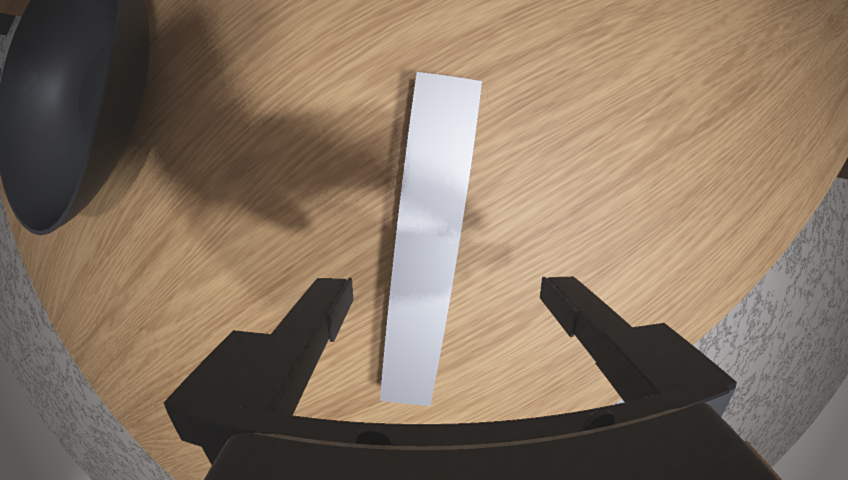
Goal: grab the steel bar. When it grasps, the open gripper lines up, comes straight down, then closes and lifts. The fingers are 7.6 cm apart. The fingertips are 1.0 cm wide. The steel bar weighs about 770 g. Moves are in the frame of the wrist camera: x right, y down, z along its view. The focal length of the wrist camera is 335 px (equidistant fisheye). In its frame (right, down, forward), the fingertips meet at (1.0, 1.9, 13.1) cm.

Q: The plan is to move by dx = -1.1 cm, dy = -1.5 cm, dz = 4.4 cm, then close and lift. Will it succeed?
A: Yes
